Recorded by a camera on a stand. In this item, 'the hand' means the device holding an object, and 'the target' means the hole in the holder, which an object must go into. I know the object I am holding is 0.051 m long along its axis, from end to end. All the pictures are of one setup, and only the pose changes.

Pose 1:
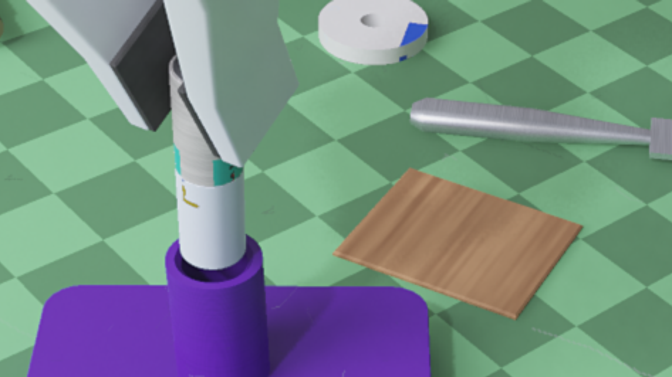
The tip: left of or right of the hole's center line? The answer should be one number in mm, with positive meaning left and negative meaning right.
0.0
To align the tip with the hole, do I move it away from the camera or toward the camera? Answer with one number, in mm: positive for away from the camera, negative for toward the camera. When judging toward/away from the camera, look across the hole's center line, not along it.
0.0
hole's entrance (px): [214, 257]
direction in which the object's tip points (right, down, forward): [-0.11, 0.66, 0.74]
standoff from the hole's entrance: 2.8 mm

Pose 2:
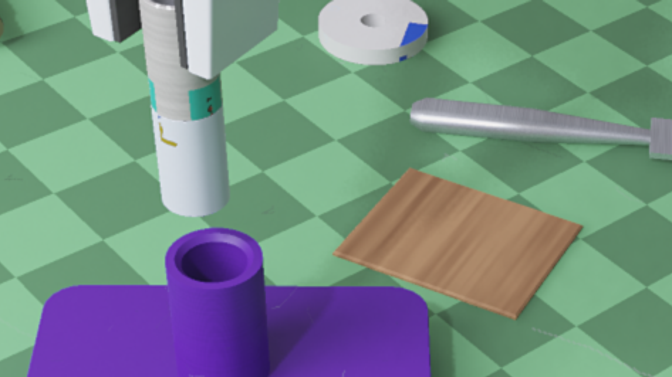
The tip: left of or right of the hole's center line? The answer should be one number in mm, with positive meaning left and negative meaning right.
2.6
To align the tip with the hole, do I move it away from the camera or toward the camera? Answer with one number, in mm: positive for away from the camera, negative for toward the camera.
3.2
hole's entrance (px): [214, 257]
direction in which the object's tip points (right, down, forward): [-0.06, 0.72, 0.69]
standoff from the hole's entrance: 19.5 mm

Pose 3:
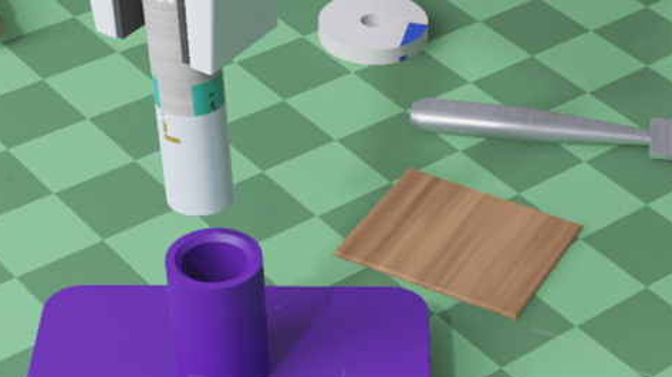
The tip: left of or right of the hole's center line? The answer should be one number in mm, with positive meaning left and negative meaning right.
1.6
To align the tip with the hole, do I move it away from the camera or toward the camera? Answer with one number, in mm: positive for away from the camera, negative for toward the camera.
0.6
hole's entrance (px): [214, 257]
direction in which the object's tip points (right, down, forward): [-0.03, 0.77, 0.64]
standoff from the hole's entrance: 17.1 mm

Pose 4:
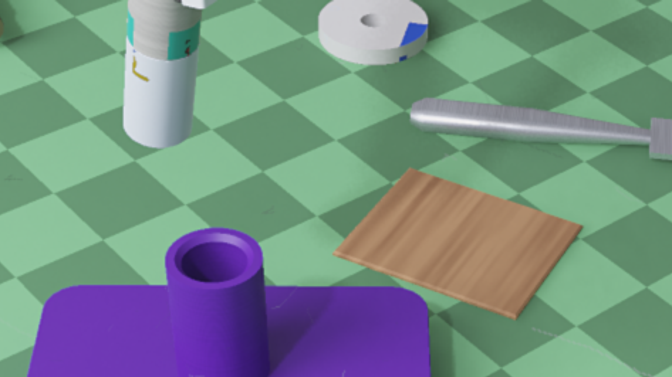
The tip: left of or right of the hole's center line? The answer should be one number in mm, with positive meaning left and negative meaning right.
9.2
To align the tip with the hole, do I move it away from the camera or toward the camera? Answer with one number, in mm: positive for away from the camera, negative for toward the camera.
-7.7
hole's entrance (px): [214, 257]
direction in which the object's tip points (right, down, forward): [-0.21, 0.61, 0.76]
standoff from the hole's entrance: 30.9 mm

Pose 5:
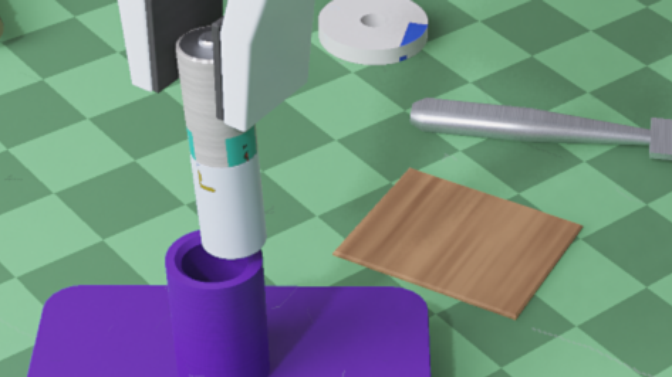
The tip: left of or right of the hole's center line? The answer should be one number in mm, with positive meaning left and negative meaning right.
-4.9
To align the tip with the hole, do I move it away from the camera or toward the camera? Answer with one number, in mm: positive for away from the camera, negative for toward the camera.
-1.2
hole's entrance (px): [214, 257]
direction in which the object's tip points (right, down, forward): [-0.02, 0.74, 0.68]
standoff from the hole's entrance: 3.6 mm

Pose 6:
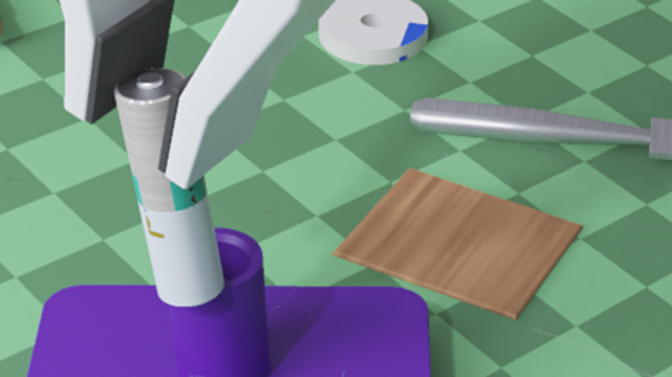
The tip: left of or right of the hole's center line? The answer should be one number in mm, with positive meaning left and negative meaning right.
5.5
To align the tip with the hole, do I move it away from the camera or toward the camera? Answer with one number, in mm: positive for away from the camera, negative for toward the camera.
10.9
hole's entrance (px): [214, 257]
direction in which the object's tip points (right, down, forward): [0.04, 0.77, 0.64]
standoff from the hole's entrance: 0.9 mm

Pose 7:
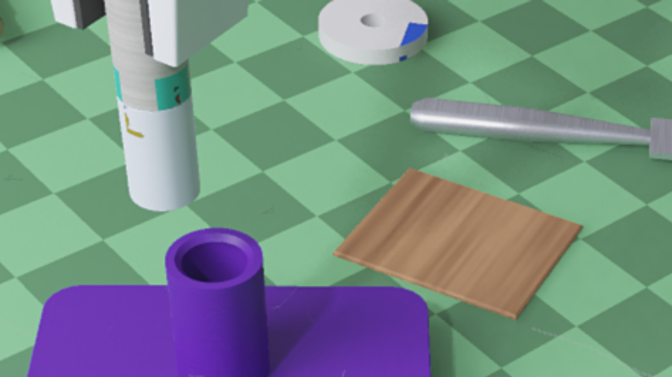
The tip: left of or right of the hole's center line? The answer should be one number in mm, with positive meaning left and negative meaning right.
8.8
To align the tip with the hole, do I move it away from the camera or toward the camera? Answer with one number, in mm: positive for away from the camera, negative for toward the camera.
11.3
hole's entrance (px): [214, 257]
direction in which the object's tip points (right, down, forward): [-0.06, 0.72, 0.69]
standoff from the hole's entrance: 27.7 mm
